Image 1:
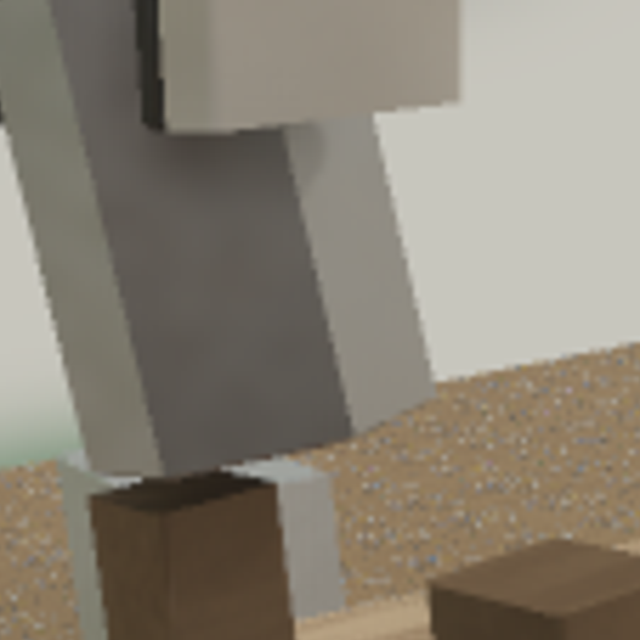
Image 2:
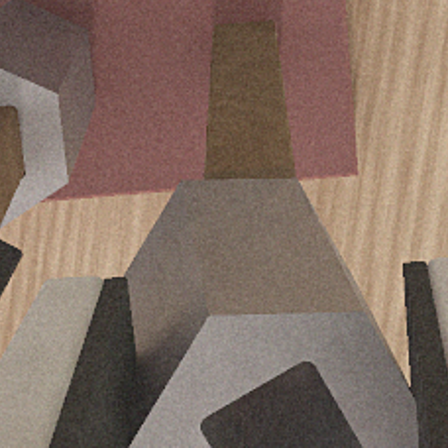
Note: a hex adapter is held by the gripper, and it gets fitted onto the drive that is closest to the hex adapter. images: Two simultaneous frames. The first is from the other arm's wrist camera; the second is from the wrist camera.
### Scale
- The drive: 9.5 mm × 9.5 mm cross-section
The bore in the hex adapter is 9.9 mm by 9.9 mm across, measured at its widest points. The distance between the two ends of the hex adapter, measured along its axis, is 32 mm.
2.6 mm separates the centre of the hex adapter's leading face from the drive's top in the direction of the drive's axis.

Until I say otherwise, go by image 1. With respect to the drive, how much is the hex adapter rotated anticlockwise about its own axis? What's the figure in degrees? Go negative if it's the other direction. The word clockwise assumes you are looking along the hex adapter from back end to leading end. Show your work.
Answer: Across its leading end, its midline runs from (138, 454) to (398, 419)
Matched to the drive, that would run from (180, 439) to (356, 435)
So it's rolled about 24° anticlockwise
=> 24

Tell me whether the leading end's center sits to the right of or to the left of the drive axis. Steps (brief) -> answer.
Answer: Leading end at (261, 437), drive at (180, 489)
Gap along the axis ≈ 2.6 mm
Pushed straight on, it lands at (266, 474)
Its miss has a component of 87.1 px to the right
Scale that way ≈ 15.07 px/mm
Offset = 87.1 / 15.07 = 5.8 mm
=> right

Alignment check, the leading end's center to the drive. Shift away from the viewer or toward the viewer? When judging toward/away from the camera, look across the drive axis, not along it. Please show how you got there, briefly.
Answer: Image 1: leading end at (261, 437), drive at (180, 489)
Image 2: leading end at (237, 275), drive at (252, 212)
Let g be the gap along the axis, d the offset away from image 1's camera, and s the offset to the right in image 1
s ≈ 5.8 mm
In image 1 it looks 2.8 mm out along the axis: 0.97 g + 0.23 d - 0.01 s = 2.8
In image 2 it looks -1.9 mm across the axis (right is positive): 0.86 d - 0.51 s = -1.9
Solving: g = 2.7 mm, d = 1.2 mm
=> toward

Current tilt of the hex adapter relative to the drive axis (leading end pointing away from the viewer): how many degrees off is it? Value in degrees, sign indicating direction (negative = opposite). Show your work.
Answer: If it were straight, the hex adapter would be seen about 78° from end-on
It's seen about 82° from end-on
Its back end leans 82 - 78 = 4° away from the viewer, so its leading end points toward the viewer
=> -4

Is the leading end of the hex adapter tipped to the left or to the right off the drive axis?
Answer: right

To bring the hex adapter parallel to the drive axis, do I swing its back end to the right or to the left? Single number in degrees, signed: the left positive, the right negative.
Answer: -6
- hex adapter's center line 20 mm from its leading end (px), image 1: (192, 146)
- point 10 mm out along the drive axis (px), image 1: (160, 343)
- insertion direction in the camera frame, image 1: [0.14, 0.98, 0.15]
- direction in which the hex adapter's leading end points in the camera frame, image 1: [0.24, 0.97, 0.07]
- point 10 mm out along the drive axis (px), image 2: (254, 254)
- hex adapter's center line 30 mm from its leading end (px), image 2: (280, 427)
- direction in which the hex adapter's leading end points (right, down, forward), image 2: [-0.10, -0.12, 0.99]
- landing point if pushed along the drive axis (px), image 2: (237, 263)

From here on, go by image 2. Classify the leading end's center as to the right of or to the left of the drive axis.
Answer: left

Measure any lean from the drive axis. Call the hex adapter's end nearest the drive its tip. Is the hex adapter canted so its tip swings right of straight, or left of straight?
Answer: Left

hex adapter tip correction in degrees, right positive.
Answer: 6
